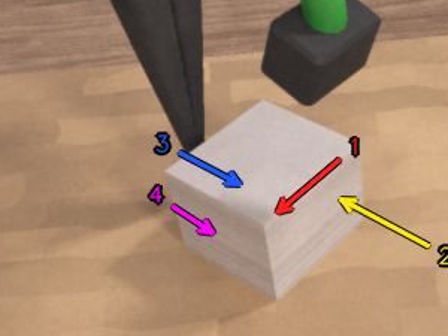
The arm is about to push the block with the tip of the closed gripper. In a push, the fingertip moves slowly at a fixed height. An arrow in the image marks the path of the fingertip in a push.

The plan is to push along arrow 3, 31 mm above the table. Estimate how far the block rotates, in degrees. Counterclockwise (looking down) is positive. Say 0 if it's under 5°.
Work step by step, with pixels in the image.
The push goes from [180, 153] to [239, 183].
In the image, it goes mostly right.
The center of mass is at [269, 196]. Projected to the push's height, it's at [267, 181].
The push's line passes below the center of mass.
Pushing right, below the center of mass, turns it counterclockwise.
Answer: 6
